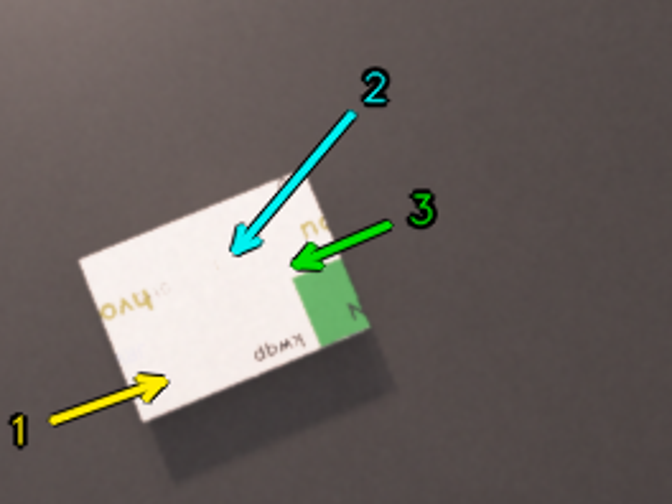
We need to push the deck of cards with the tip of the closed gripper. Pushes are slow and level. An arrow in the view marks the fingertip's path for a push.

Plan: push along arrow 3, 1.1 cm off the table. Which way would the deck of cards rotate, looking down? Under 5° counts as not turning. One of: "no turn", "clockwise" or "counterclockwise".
no turn
